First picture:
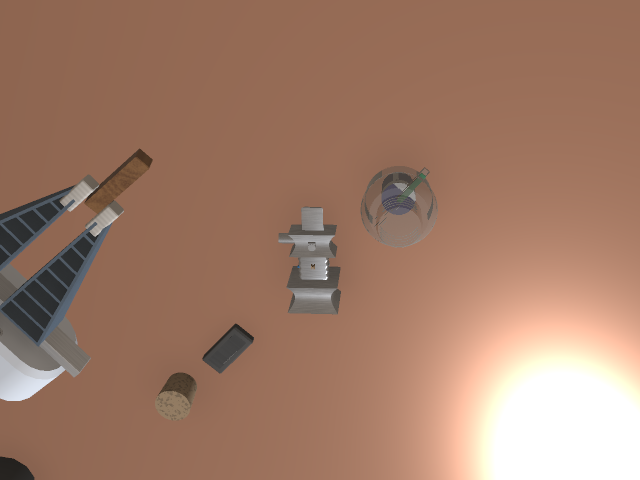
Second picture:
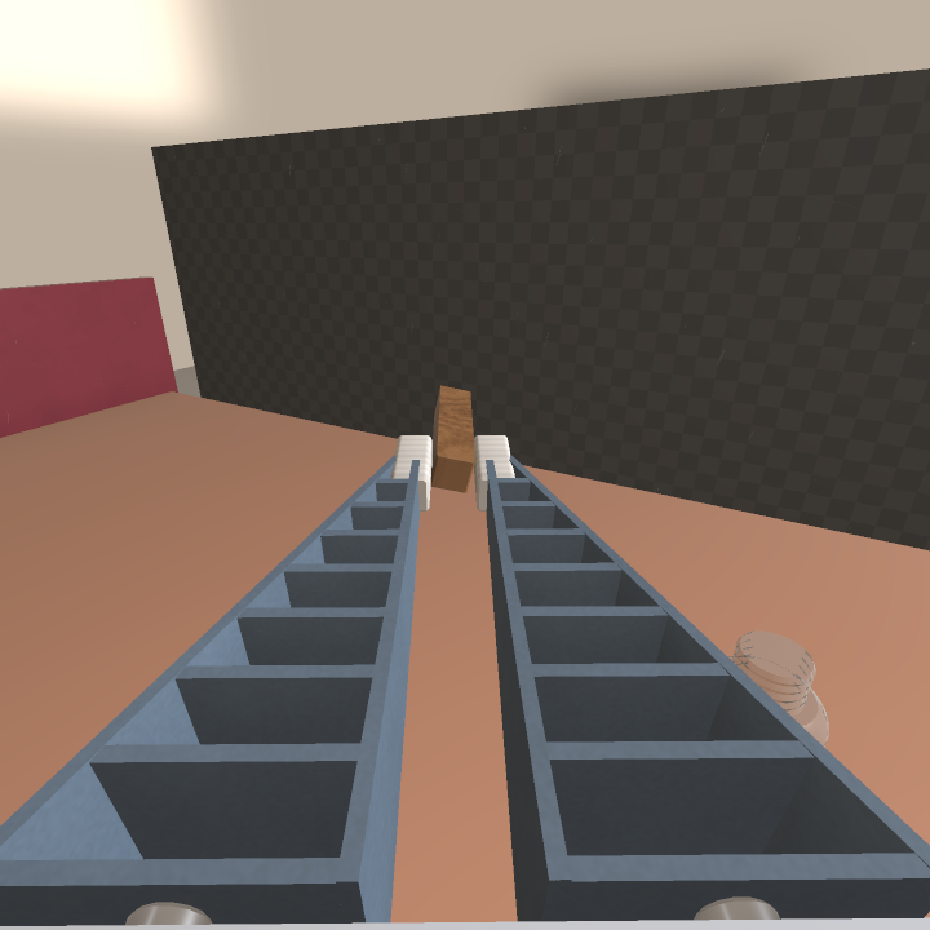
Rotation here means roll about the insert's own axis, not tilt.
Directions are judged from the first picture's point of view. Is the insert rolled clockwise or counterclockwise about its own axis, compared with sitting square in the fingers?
Counterclockwise
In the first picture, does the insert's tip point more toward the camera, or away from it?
Toward
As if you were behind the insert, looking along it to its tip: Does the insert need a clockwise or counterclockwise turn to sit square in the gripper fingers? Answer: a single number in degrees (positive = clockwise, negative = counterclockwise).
-12.6
